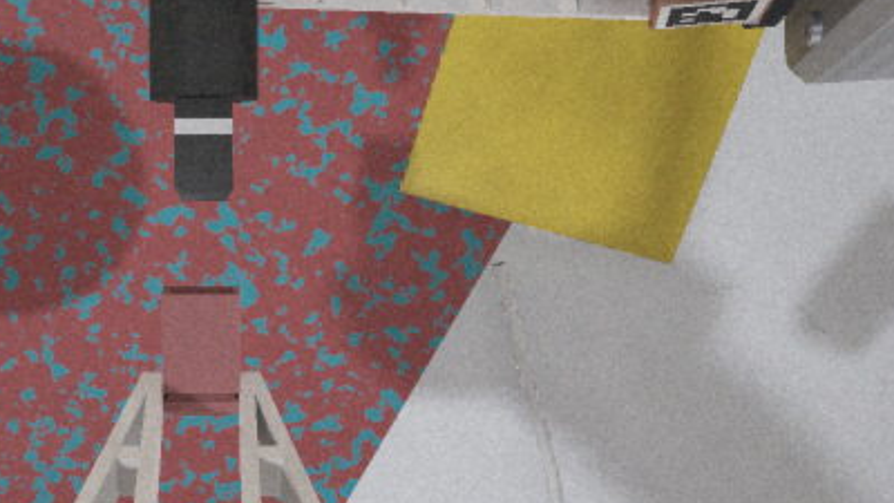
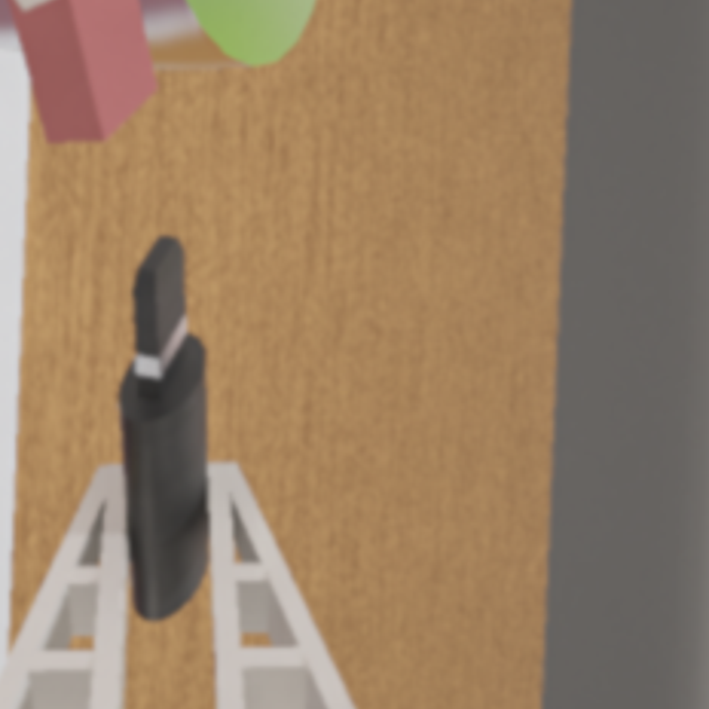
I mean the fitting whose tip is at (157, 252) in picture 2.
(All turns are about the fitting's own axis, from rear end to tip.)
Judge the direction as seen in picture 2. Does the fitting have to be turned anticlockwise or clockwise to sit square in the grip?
Anticlockwise
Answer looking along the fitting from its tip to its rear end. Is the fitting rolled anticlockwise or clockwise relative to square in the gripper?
Clockwise
